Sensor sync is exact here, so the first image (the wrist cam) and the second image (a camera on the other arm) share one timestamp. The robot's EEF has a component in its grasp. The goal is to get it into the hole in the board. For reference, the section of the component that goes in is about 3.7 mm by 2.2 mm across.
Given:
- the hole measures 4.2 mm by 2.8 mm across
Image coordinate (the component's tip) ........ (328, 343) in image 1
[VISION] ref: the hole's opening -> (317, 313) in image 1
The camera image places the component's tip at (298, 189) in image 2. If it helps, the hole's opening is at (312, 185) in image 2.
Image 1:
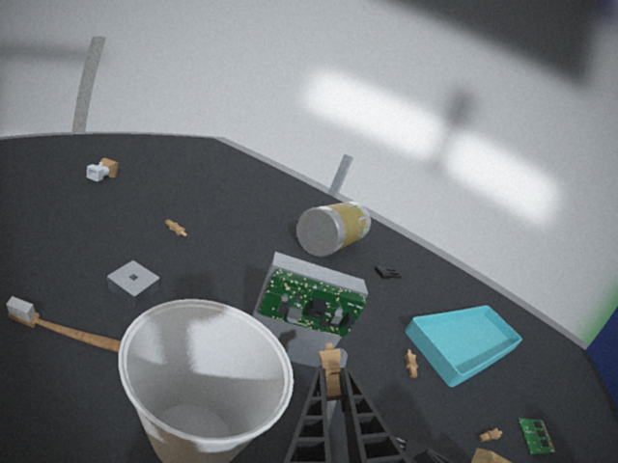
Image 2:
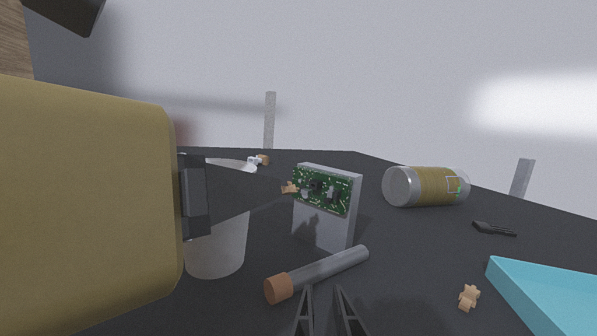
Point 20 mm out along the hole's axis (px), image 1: (319, 337)
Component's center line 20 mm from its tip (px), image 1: (331, 370)
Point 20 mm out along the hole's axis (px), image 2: (299, 190)
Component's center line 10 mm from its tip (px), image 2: (289, 189)
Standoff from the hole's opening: 26.5 mm
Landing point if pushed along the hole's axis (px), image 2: (316, 183)
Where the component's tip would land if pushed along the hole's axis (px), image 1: (325, 311)
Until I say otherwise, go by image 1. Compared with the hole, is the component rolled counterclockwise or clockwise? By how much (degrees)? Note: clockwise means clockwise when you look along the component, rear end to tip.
Can't tell exactly from this view: probably between 8 degrees counterclockwise and 57 degrees counterclockwise. A closer look or another angle would help.
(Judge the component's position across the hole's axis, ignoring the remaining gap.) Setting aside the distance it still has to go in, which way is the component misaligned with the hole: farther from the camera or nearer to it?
Nearer
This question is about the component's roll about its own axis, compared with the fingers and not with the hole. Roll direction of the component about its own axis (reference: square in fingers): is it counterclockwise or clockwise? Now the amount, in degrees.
Can't tell exactly from this view: somewhere between 18 degrees clockwise and 32 degrees counterclockwise. I'd look again from closer, or from another side.
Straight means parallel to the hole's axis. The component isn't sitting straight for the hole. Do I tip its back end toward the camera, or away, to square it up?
Away
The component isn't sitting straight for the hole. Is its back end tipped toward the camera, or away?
Toward
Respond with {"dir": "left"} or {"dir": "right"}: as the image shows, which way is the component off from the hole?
{"dir": "right"}
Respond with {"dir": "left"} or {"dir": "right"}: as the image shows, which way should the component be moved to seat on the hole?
{"dir": "left"}
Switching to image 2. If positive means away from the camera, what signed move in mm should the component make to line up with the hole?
+4.8 mm
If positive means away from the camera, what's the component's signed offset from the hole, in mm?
-4.8 mm
